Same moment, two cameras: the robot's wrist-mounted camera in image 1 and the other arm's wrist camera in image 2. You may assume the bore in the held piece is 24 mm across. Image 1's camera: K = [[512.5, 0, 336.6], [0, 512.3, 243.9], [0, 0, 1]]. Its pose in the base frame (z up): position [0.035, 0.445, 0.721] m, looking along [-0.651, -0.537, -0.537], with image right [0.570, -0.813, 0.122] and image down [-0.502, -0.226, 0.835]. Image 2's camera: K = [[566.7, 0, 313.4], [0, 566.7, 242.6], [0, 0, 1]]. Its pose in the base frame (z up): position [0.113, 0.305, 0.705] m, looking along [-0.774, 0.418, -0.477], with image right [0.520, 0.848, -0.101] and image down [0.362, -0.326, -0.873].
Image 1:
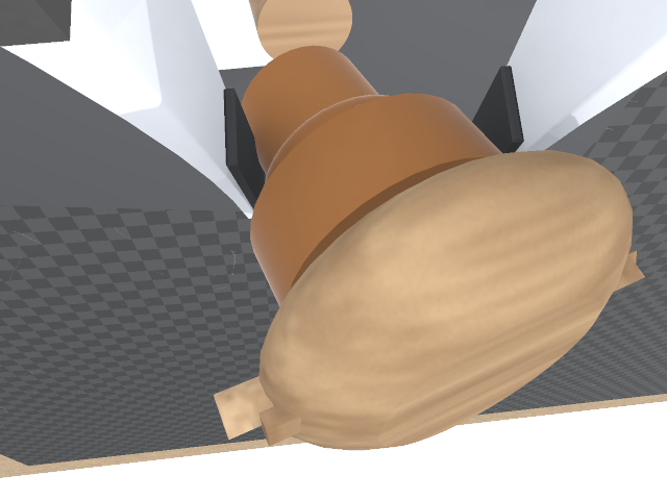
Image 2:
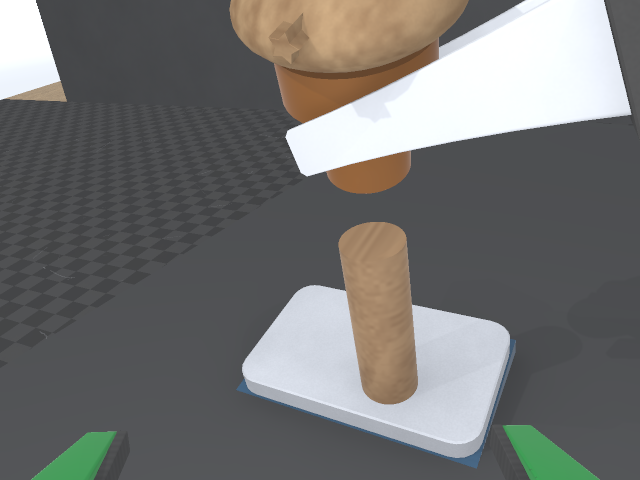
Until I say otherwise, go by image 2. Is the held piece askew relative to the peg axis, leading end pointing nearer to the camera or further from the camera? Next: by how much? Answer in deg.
further, 12.4°
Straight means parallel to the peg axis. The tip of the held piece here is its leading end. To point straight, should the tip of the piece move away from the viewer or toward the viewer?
toward
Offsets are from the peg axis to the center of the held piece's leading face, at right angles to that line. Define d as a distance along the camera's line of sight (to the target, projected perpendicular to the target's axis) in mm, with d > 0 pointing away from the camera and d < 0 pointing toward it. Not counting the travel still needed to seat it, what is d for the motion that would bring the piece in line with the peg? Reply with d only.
-6
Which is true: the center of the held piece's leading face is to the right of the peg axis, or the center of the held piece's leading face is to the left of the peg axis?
right
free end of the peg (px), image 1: [305, 26]
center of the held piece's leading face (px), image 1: [301, 105]
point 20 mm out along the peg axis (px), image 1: [326, 83]
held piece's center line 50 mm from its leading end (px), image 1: [431, 294]
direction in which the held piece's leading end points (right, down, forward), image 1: [-0.43, -0.72, 0.54]
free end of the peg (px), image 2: [372, 240]
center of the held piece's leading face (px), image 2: [368, 165]
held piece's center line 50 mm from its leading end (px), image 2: [350, 9]
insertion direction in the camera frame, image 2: [0.16, 0.81, 0.57]
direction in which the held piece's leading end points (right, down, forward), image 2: [0.16, 0.67, 0.73]
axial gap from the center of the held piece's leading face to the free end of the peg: 24 mm
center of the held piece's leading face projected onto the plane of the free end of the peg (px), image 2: [375, 229]
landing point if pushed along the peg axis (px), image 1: [279, 33]
